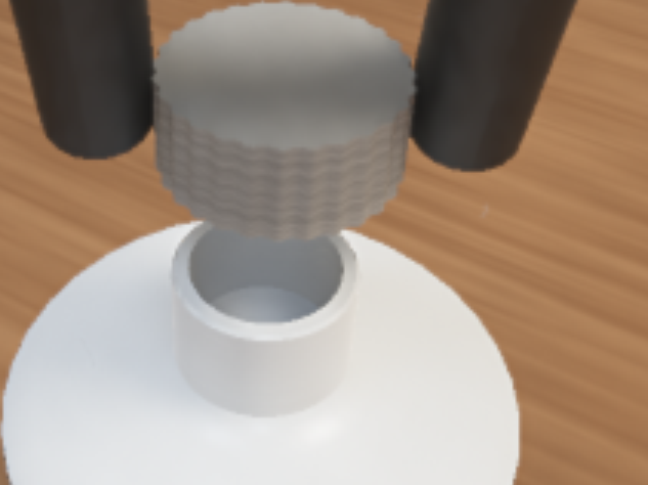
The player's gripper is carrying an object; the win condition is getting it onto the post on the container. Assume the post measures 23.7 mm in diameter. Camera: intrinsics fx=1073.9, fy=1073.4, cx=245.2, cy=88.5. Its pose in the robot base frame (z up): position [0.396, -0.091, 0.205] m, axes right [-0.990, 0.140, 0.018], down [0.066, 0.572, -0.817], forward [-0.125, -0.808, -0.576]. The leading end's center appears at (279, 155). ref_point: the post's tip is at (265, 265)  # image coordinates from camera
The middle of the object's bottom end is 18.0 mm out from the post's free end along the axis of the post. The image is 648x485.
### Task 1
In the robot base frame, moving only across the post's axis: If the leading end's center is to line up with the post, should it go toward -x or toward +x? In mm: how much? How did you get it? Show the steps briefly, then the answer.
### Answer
Move to the right ≈ -1.1 mm, along [-0.98, 0.19, 0.00]
Move away from the viewer ≈ 0.4 mm, along [-0.19, -0.98, 0.00]
x: -1.1 × -0.98 + 0.4 × -0.19 = 1.0 mm
Answer: +x, 1.0 mm

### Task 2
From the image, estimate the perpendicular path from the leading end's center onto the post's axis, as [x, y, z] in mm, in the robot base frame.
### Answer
[1.0, -0.6, 0.0]

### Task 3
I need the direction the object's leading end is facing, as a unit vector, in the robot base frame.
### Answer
[0.00, 0.00, -1.00]

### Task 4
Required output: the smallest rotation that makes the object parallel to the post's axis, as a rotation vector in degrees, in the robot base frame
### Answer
[0, 0, 0]

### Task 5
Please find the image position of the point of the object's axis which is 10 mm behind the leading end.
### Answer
(283, 84)

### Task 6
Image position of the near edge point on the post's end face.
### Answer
(262, 334)

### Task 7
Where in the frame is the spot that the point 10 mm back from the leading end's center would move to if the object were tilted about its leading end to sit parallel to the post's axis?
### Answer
(283, 84)

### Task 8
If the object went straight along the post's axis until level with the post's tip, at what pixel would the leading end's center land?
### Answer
(274, 268)
